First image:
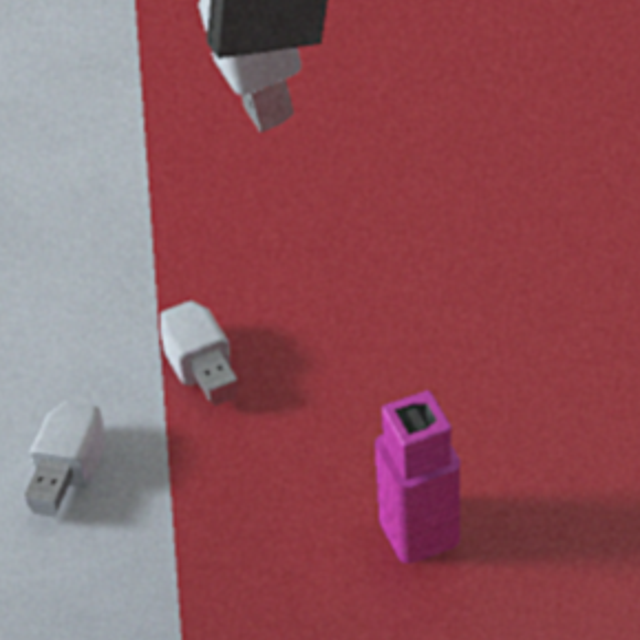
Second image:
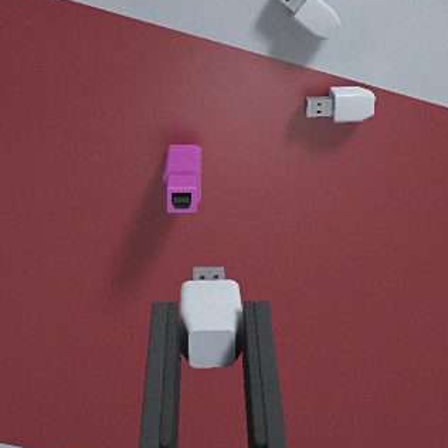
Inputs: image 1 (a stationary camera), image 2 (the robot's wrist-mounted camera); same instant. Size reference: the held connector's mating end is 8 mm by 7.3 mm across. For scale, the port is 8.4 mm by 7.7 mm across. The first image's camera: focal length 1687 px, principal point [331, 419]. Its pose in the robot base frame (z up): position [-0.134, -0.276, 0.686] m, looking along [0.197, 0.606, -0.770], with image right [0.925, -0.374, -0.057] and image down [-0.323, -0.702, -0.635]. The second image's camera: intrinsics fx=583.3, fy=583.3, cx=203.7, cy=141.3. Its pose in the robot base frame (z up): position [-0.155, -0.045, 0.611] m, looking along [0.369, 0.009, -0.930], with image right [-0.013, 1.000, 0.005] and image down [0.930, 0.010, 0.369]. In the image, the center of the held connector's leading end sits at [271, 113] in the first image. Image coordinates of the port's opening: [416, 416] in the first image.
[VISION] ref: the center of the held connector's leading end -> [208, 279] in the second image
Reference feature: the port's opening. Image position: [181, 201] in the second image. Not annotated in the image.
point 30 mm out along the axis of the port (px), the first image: [414, 327]
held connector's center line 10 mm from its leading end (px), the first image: [260, 72]
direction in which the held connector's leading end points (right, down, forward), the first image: [0.17, 0.60, 0.78]
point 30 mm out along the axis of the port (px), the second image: [178, 238]
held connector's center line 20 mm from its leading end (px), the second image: [210, 321]
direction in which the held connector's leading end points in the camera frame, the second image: [-0.02, -0.26, 0.97]
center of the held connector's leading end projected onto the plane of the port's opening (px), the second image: [206, 150]
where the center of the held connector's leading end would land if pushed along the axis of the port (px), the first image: [304, 419]
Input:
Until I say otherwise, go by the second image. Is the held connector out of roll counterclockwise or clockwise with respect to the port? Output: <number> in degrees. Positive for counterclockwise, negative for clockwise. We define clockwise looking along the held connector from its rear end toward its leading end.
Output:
2
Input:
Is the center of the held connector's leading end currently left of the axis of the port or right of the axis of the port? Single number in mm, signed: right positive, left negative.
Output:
9.6
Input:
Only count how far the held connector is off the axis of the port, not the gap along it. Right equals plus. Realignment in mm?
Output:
-9.6 mm
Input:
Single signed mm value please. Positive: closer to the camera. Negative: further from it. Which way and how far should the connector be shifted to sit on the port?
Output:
-23.5
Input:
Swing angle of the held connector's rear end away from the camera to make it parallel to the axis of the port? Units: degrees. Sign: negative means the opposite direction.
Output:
6
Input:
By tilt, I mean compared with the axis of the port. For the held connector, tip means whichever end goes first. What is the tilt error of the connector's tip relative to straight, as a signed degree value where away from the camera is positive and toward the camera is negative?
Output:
+6°
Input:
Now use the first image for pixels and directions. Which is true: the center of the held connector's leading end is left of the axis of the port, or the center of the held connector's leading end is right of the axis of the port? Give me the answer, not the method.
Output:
left
